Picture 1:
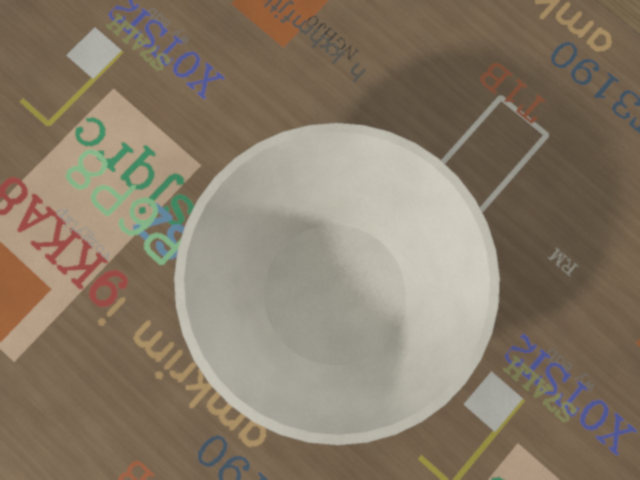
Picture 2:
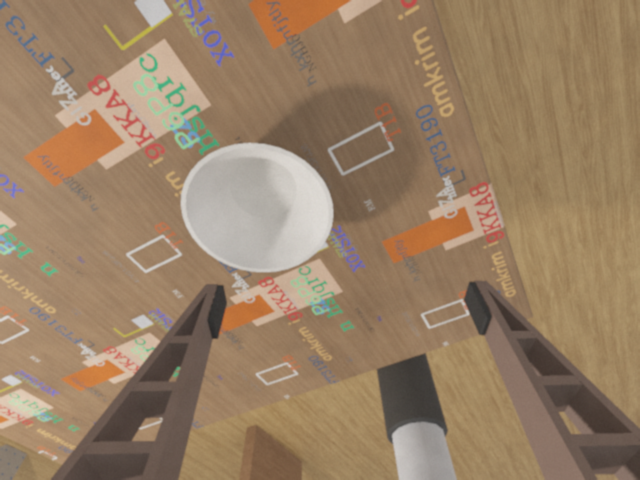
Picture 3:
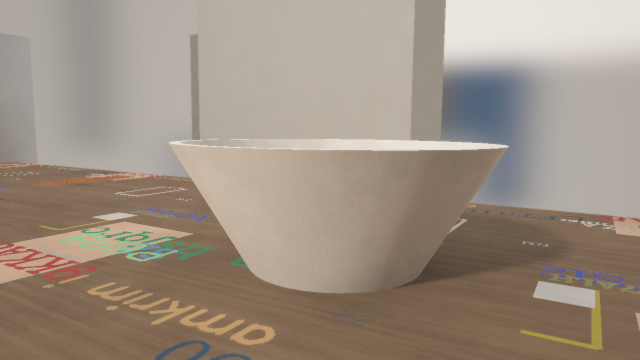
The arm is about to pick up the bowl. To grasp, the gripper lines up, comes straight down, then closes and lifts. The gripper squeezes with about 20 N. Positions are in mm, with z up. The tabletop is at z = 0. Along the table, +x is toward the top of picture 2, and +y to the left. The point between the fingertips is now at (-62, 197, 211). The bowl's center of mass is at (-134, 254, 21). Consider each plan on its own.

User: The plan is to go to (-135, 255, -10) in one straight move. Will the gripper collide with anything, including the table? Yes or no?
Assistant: Yes

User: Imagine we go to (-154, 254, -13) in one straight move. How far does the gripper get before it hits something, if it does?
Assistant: About 183 mm

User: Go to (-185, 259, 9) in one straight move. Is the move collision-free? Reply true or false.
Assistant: false
